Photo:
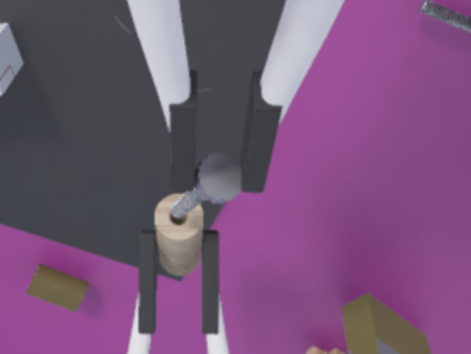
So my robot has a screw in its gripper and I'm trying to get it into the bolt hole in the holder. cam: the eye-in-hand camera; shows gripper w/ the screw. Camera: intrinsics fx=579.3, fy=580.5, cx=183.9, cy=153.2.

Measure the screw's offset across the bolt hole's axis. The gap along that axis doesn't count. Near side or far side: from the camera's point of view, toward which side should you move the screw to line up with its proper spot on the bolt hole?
Far side
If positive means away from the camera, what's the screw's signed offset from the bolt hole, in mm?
-3.5 mm
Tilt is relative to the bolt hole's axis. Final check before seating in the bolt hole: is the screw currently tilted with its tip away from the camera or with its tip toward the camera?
It is tilted with its tip 8.4° away from the camera.
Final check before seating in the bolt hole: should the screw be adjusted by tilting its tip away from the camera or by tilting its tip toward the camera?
It should be adjusted by tilting its tip 8.4° toward the camera.
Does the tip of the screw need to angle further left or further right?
Further right
